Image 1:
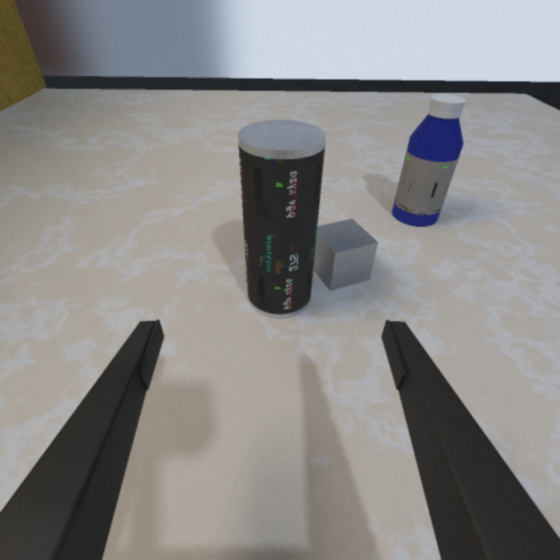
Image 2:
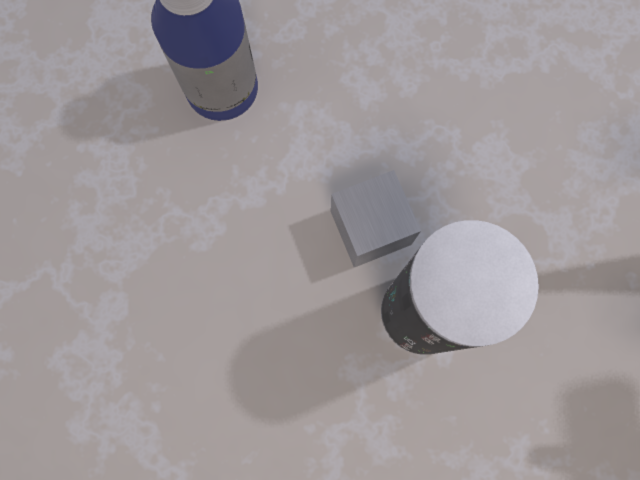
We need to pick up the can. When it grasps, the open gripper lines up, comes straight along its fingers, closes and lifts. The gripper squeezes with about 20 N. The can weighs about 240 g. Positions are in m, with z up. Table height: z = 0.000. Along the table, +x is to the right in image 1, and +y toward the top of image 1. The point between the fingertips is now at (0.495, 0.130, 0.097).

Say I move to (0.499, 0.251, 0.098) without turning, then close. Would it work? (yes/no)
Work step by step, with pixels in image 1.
Open fingertips: (212, 189) and (349, 190)
Their height above the table: 0.098 m
Way in: clear.
The fingers overlap it by 0.025 m from their tips.
Width at the pads: 0.052 m
Once gripped, the pads press on it head-on.
Weight: about 240 g
Center of mass: (280, 228)
The pads can hold that.
Answer: yes

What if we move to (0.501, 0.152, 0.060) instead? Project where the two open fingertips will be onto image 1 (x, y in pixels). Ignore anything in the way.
(197, 343) and (371, 343)

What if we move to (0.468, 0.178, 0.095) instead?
(133, 258) and (310, 259)

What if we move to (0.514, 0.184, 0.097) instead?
(222, 250) and (395, 251)

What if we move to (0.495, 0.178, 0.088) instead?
(188, 270) and (360, 270)
